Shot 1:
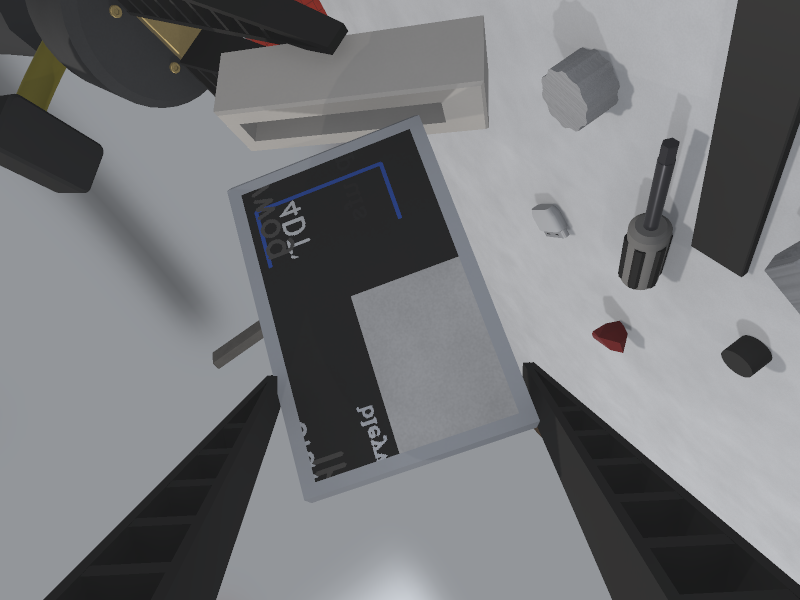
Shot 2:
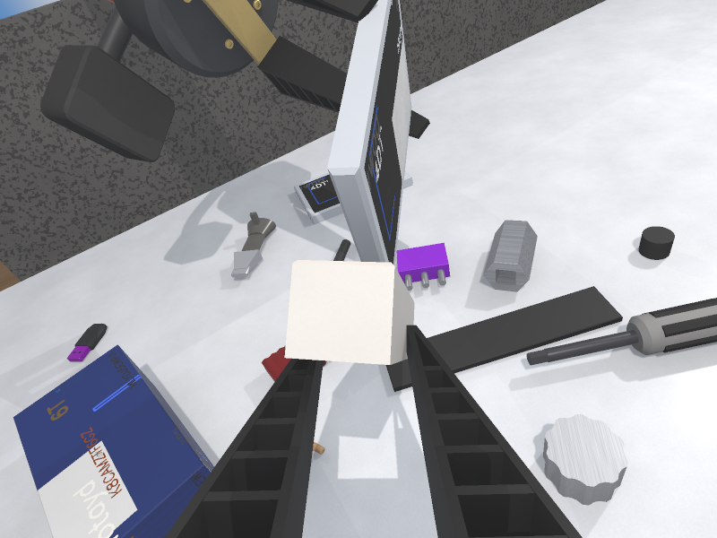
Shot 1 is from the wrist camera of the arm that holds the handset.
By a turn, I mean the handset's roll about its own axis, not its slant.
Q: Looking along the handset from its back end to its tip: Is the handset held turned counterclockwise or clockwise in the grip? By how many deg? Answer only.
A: counterclockwise, 9°

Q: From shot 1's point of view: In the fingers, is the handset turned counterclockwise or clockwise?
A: counterclockwise

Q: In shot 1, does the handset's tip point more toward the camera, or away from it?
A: away
